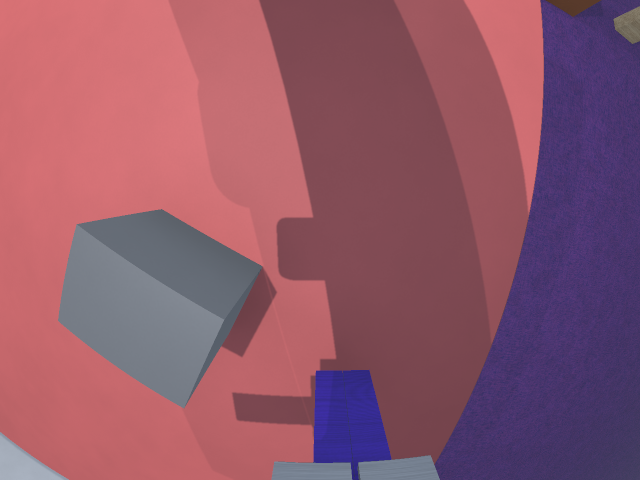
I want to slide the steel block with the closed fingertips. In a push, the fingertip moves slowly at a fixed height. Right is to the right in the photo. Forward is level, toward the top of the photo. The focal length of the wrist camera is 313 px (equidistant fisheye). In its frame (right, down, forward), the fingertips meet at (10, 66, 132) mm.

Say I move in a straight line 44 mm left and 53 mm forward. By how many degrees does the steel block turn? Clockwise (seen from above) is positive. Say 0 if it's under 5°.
-29

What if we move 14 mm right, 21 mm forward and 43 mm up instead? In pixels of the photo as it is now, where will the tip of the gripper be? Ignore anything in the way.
(397, 409)
